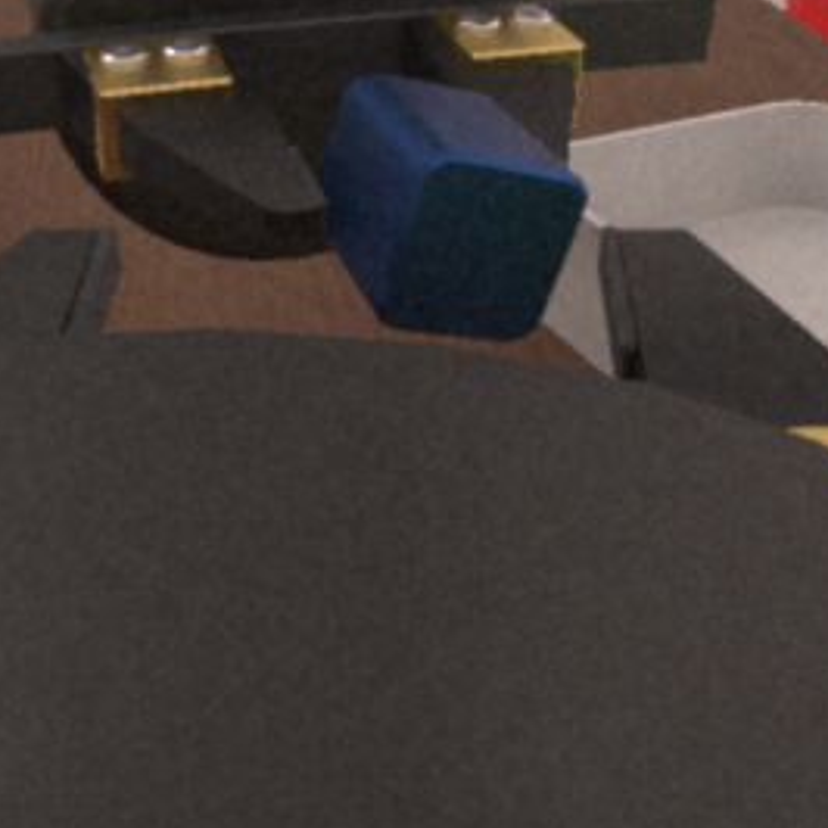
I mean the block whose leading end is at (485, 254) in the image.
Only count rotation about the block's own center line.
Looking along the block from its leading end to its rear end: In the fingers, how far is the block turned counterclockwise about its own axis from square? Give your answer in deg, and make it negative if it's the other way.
-17

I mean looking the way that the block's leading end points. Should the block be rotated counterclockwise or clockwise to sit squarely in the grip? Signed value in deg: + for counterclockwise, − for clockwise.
-17
